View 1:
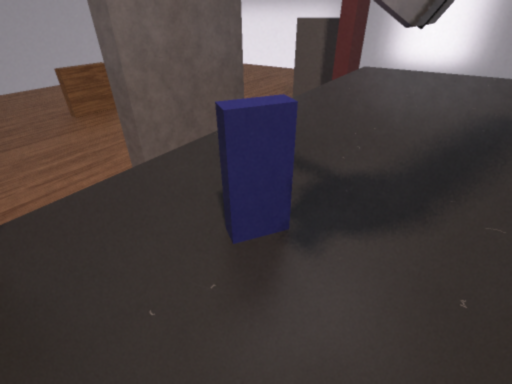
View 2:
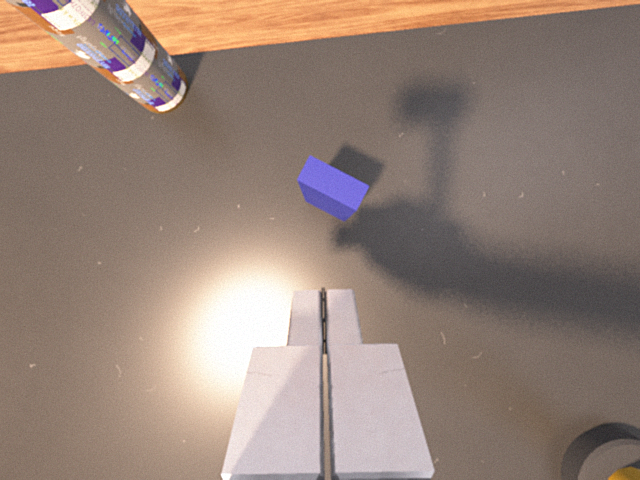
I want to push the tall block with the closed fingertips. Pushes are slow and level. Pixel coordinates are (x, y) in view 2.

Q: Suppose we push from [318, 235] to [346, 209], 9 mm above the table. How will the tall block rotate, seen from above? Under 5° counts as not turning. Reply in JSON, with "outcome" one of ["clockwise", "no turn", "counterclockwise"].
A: {"outcome": "counterclockwise"}
